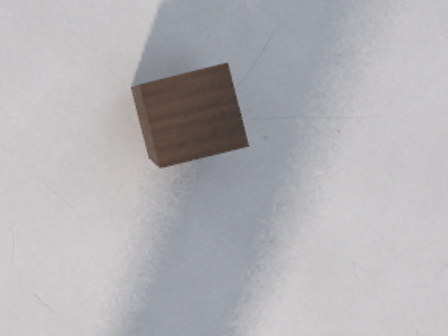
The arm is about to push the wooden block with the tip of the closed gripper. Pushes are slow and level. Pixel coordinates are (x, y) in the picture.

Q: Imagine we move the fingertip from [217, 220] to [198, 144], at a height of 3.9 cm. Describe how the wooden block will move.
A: It slides along with almost no turn.
